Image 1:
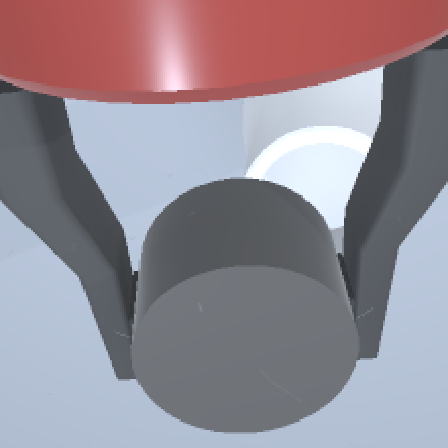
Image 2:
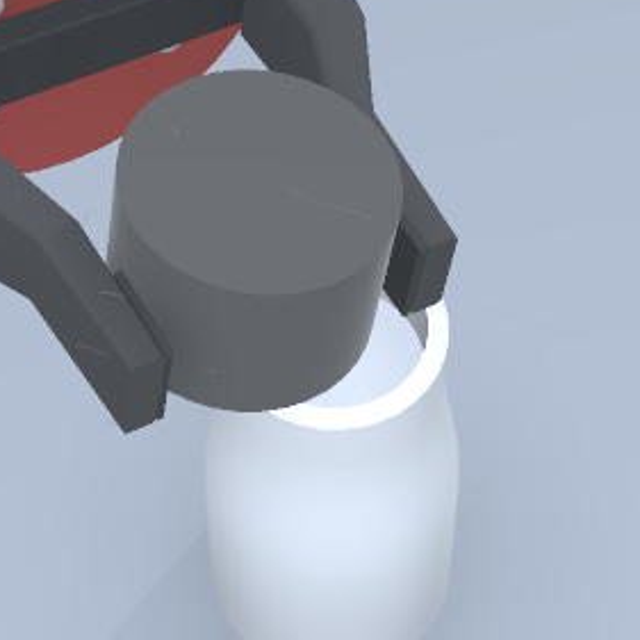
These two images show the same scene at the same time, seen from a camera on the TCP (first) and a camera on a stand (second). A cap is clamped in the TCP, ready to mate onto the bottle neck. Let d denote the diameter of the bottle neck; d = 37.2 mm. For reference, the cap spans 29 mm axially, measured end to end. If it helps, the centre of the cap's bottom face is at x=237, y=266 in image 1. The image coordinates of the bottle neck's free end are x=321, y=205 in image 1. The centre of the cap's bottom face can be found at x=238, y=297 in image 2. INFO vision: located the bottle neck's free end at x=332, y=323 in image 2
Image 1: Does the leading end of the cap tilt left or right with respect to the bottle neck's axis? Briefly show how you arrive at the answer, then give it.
Leading end at x=237, y=266
20 mm back along its center line: x=242, y=328
If it were straight, that would be at x=227, y=329
The difference has a component of 15.5 px right
At about 5.26 px/mm, that's 15.5 / 5.26 = 2.9 mm
Its back end leans asin(2.9 / 20) = 8° that way, so its leading end points left
So: Left
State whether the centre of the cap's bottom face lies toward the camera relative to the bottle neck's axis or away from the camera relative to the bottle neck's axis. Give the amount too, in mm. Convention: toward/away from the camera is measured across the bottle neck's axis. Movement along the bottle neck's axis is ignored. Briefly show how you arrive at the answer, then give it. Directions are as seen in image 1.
Image 1: leading end at x=237, y=266, bottle neck at x=321, y=205
Image 2: leading end at x=238, y=297, bottle neck at x=332, y=323
Let g be the gap along the axis, d the offset away from image 1's camera, and s the offset to the right in image 1
s ≈ -16.9 mm
In image 1 it looks 12.4 mm out along the axis: 0.52 g + 0.85 d + 0.09 s = 12.4
In image 2 it looks 3.5 mm out along the axis: 0.52 g - 0.77 d + 0.37 s = 3.5
Solving: g = 22.6 mm, d = 2.6 mm
So: Away, 2.6 mm
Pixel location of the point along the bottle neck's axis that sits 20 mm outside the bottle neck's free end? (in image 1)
x=319, y=256
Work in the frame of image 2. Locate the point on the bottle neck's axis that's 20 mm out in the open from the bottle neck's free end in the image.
x=333, y=255
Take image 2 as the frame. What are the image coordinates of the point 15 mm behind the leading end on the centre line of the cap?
x=249, y=236
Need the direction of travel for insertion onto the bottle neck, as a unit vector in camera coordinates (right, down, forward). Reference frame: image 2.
[0.05, 0.65, 0.76]
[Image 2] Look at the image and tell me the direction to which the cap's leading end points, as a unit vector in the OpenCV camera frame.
[-0.08, 0.70, 0.71]
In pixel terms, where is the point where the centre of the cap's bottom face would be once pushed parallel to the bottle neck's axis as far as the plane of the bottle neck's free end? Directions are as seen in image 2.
x=242, y=373
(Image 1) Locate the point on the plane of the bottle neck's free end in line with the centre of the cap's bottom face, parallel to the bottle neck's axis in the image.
x=247, y=208
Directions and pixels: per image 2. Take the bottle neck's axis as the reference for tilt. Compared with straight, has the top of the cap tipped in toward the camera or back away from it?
It has tipped 5 degrees back away from the camera.
